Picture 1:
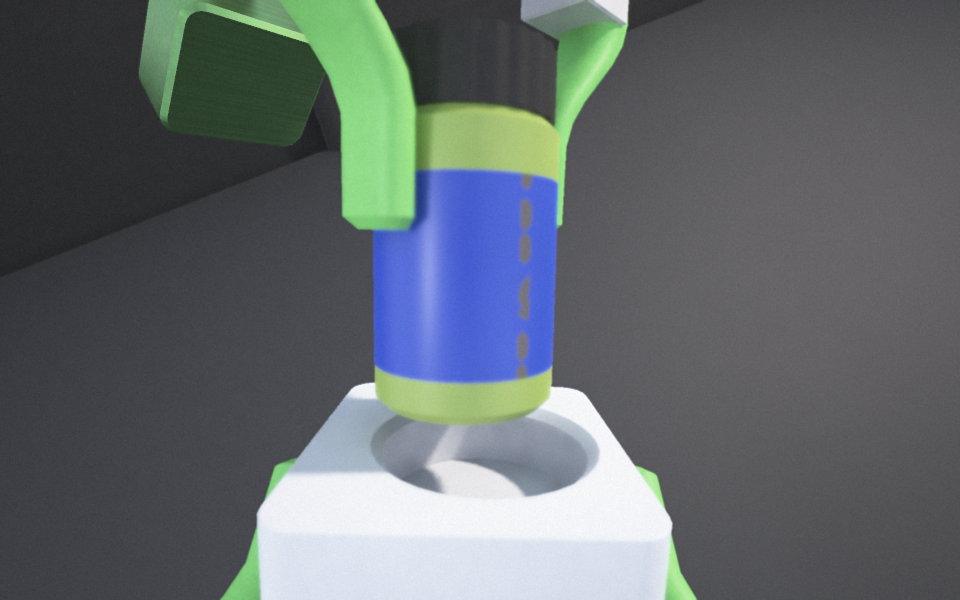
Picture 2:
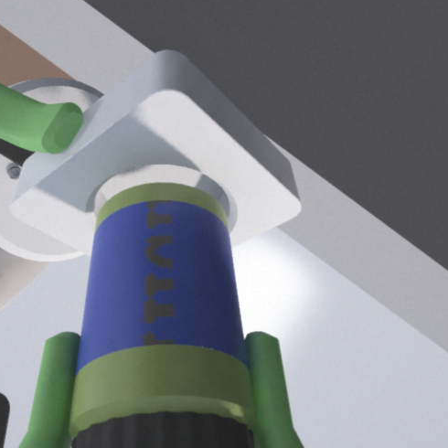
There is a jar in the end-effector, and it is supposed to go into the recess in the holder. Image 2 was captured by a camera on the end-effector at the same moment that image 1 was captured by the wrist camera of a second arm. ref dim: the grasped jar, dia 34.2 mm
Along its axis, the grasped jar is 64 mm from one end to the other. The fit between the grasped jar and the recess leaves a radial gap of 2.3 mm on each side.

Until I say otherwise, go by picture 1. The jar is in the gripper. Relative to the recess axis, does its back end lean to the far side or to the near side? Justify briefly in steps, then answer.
If it were straight, the jar would be seen about 70° from end-on
It's seen about 73° from end-on
Its back end leans 73 - 70 = 3° to the far side, so its leading end points to the near side
Final answer: far side

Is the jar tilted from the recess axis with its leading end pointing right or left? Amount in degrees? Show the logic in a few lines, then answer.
Leading end at (463, 398)
50 mm back along its center line: (466, 137)
If it were straight, that would be at (469, 134)
The difference has a component of 3.7 px left
At about 5.44 px/mm, that's 3.7 / 5.44 = 0.7 mm
Its back end leans asin(0.7 / 50) = 1° that way, so its leading end points right
Final answer: 1 degree right

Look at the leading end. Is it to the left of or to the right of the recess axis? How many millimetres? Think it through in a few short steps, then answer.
Leading end at (463, 398), recess at (484, 438)
Gap along the axis ≈ 6.4 mm
Pushed straight in, it lands at (462, 429)
Its miss has a component of 22.5 px left
Scale that way ≈ 5.11 px/mm
Offset = 22.5 / 5.11 = 4.4 mm
Final answer: 4.4 mm left

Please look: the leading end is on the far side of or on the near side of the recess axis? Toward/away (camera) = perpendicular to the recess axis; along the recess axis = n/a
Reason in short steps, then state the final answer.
Picture 1: leading end at (463, 398), recess at (484, 438)
Picture 2: leading end at (162, 222), recess at (162, 218)
Let g be the gap along the axis, d the offset away from picture 1's camera, and s the offset to the right in picture 1
s ≈ -4.4 mm
In picture 1 it looks 7.5 mm out along the axis: 0.91 g + 0.41 d + 0.01 s = 7.5
In picture 2 it looks 1.2 mm out along the axis: 0.78 g - 0.43 d + 0.45 s = 1.2
Solving: g = 6.4 mm, d = 4.2 mm
Final answer: far side
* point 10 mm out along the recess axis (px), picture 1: (486, 388)
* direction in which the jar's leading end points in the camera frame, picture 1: [-0.01, 0.99, 0.12]
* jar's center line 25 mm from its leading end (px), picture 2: (162, 308)
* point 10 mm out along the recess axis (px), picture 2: (161, 247)
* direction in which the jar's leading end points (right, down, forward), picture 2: [-0.05, -0.71, 0.71]
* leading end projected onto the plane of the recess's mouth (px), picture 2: (162, 204)
